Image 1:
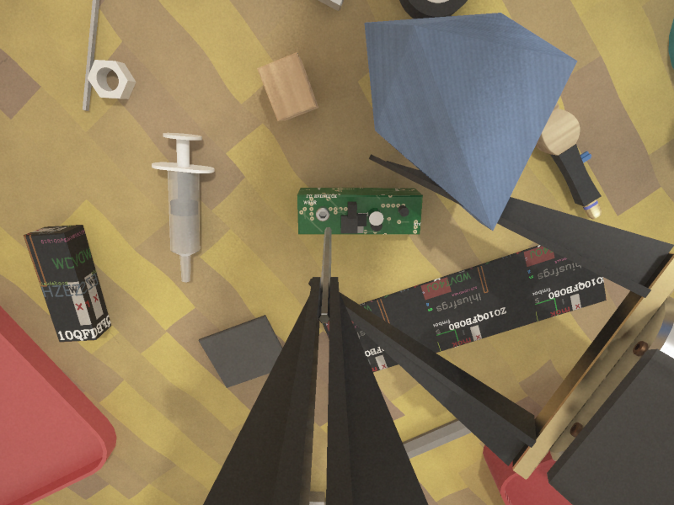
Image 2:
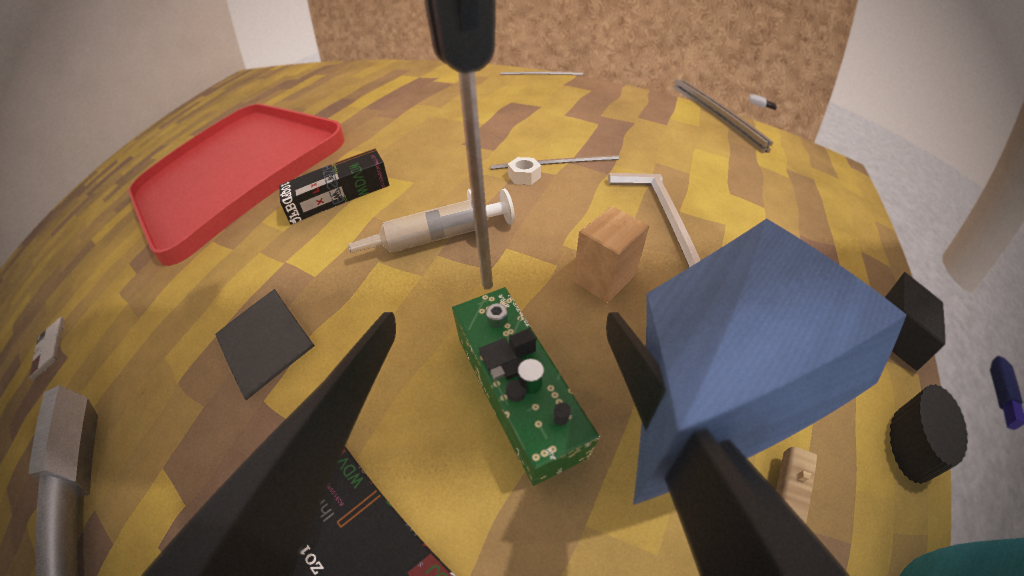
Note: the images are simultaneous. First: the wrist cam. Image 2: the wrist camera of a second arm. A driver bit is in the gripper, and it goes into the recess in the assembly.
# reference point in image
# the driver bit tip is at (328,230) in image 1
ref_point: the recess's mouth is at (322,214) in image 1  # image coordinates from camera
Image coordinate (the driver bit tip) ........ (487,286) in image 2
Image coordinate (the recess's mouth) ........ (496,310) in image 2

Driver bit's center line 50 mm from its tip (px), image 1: (326,273)
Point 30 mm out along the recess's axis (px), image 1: (320,232)
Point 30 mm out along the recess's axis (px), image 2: (490,238)
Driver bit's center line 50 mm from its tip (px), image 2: (470,114)
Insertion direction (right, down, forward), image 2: [0.03, 0.66, 0.75]
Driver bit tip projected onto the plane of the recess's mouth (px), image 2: (491,320)
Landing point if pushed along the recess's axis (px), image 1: (328,221)
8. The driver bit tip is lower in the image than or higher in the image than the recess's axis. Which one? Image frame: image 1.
Lower
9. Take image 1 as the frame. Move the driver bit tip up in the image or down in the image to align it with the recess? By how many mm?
Up, 3.0 mm
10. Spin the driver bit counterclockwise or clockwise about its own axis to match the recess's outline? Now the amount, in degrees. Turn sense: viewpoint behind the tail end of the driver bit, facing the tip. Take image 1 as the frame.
Unclear from this view: somewhere between 4.0° clockwise and 25.0° counterclockwise. I'd look again from closer, or from another side.
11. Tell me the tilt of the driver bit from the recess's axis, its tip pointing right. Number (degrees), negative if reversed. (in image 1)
0.0
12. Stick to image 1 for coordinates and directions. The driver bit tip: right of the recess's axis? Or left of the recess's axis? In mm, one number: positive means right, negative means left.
+2.8
